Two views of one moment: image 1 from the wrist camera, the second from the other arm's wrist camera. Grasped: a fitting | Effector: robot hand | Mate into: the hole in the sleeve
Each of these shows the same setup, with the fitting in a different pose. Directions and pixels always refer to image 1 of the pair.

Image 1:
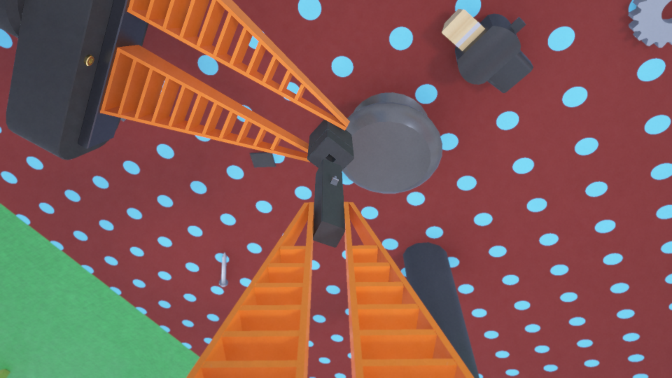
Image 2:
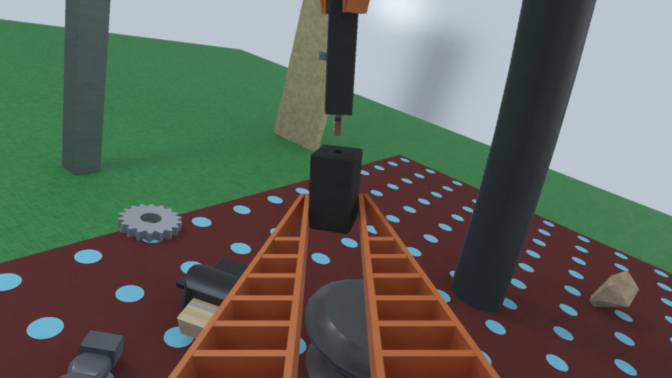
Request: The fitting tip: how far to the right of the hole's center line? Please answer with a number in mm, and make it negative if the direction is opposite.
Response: -0.9
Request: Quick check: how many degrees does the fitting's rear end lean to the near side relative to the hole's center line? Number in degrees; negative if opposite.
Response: 0
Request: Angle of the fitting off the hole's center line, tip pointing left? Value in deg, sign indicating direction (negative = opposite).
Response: 0
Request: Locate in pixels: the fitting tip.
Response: (328, 162)
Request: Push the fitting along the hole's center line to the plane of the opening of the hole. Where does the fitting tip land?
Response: (328, 156)
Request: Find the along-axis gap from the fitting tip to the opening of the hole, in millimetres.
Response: 6.0 mm

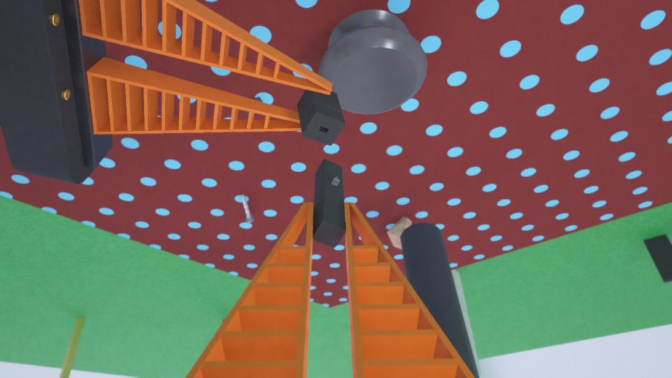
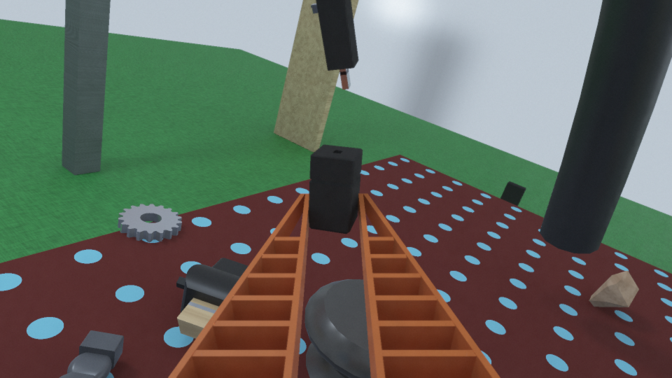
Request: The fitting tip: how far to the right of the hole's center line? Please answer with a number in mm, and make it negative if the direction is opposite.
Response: -1.1
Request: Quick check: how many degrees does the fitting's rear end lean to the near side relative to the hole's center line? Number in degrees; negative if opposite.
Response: 16
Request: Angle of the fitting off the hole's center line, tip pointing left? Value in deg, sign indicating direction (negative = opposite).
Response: -5
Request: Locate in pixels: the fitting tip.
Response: (328, 162)
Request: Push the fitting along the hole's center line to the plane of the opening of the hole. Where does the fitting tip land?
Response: (322, 132)
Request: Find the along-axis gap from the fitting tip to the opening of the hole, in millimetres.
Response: 20.9 mm

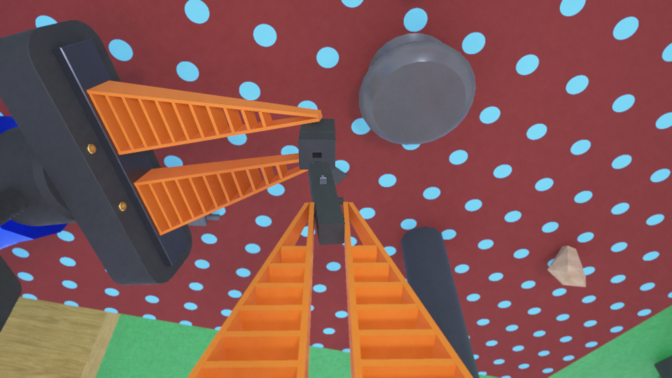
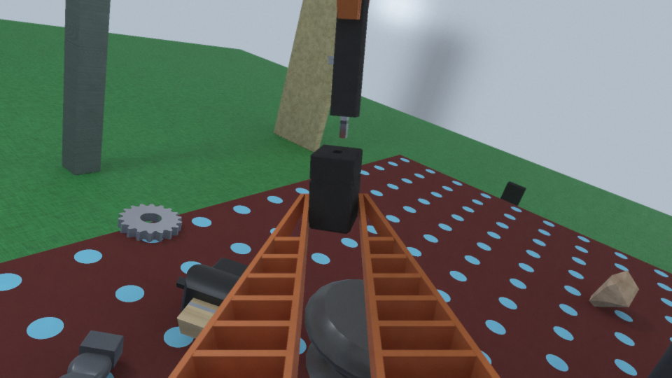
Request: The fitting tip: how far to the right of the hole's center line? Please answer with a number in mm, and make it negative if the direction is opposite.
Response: 0.2
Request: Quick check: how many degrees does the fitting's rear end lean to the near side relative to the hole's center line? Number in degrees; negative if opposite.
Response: 1
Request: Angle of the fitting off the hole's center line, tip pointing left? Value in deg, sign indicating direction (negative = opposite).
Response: 7
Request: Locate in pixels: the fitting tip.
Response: (317, 163)
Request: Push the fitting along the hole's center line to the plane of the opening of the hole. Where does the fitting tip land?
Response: (317, 158)
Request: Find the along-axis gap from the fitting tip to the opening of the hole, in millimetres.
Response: 4.8 mm

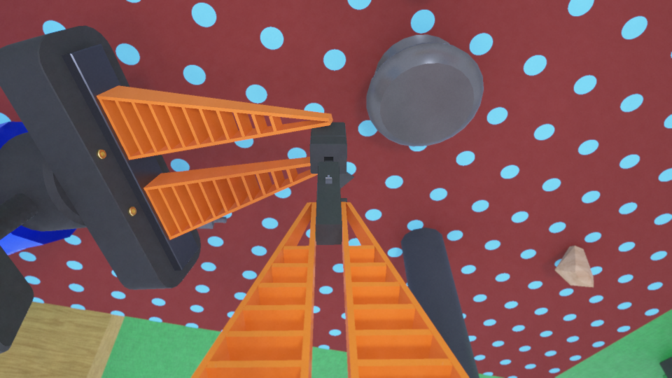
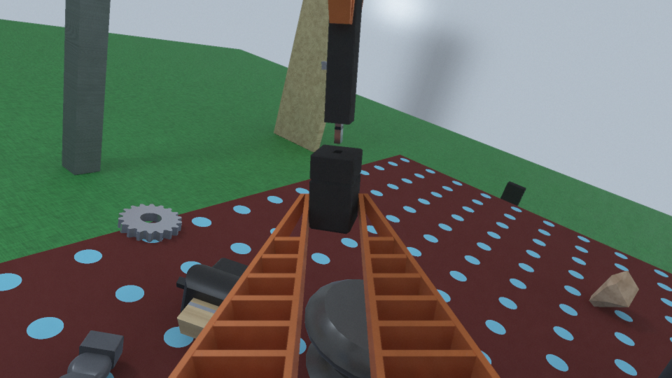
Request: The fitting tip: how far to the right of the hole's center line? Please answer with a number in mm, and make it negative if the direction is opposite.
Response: 0.0
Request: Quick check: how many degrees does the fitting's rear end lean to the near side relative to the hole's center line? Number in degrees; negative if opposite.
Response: 0
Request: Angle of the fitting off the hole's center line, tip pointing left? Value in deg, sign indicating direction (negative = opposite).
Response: 0
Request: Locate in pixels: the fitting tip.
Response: (328, 162)
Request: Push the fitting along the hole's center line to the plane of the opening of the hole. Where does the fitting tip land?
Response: (328, 159)
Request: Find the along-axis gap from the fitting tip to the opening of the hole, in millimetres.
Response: 3.0 mm
